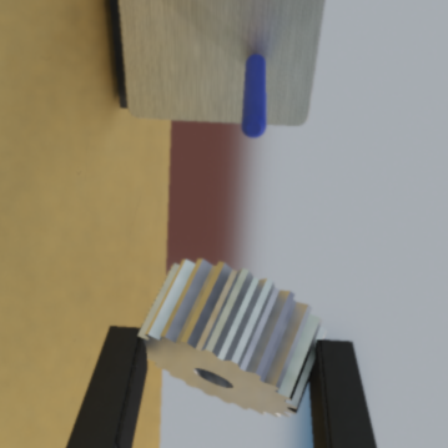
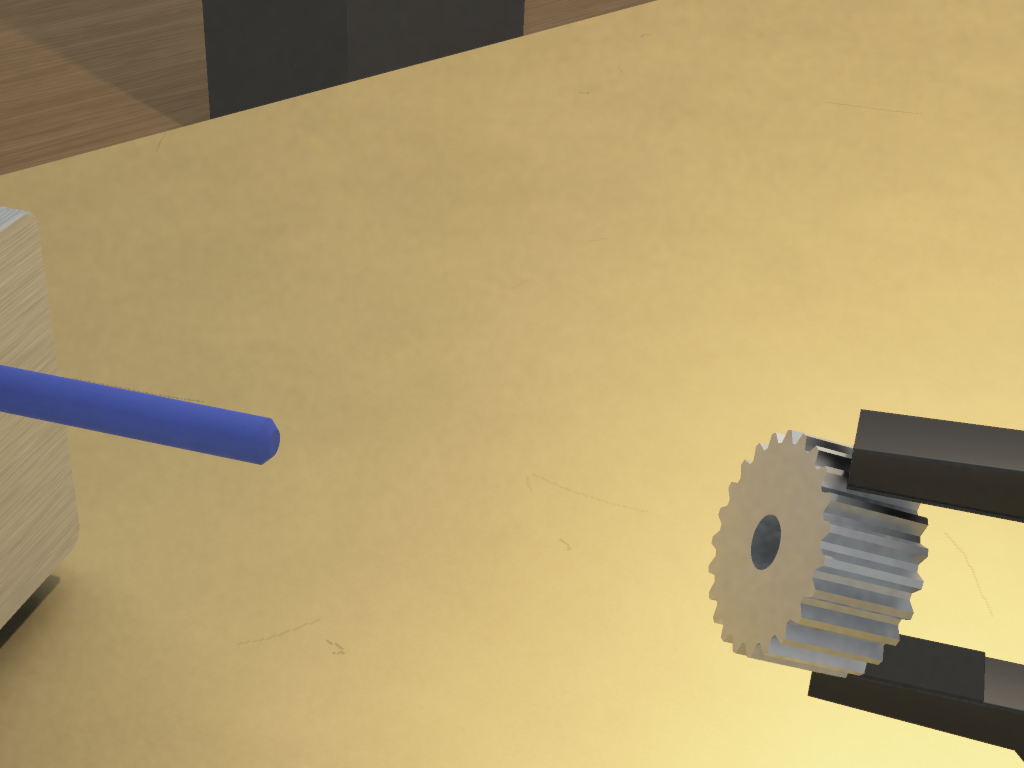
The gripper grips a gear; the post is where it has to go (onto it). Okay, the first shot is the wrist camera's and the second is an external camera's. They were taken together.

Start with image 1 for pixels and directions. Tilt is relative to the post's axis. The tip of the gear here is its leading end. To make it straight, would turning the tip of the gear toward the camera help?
No
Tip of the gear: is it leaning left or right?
Right.
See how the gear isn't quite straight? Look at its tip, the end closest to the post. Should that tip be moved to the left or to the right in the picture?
Left
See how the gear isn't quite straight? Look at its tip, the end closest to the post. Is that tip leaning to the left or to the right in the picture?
Right
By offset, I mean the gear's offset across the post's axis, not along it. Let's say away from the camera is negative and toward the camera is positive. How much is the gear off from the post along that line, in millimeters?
-1 mm
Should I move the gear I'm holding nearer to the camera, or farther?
I should move it nearer.
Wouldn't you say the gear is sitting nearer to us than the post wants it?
No
